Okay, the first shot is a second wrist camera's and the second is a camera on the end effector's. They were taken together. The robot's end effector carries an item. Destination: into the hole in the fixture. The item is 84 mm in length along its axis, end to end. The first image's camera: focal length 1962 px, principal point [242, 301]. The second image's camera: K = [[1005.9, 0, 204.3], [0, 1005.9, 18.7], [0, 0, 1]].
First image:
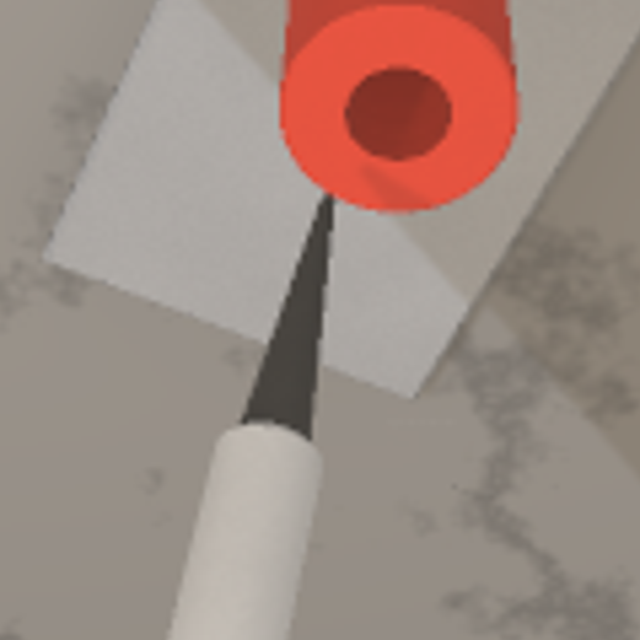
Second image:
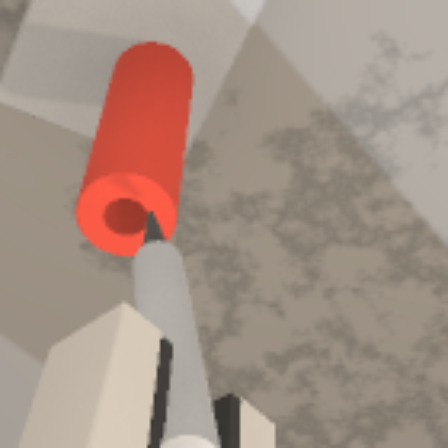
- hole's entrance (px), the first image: [398, 114]
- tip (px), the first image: [328, 199]
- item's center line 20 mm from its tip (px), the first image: [282, 399]
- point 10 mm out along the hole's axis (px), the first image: [398, 179]
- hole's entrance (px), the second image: [125, 217]
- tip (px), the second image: [150, 213]
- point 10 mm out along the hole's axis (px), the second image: [119, 250]
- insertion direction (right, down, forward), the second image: [0.05, -0.43, 0.90]
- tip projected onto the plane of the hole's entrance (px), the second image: [153, 196]
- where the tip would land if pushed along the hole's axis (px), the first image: [330, 164]

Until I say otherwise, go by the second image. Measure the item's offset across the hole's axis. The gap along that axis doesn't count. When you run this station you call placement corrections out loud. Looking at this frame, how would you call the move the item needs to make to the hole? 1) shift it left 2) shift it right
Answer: 1

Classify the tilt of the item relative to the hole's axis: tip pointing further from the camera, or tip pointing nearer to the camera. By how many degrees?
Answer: 19° further

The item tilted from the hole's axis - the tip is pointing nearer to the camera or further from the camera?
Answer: further

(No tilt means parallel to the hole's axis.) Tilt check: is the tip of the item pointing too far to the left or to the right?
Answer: left

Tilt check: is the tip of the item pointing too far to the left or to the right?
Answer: left

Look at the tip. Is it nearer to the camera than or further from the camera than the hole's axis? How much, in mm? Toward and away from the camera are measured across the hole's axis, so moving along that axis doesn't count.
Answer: 5.8 mm nearer

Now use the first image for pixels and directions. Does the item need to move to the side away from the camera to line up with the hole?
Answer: No

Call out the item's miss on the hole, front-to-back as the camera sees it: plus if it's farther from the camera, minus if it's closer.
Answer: +4.9 mm
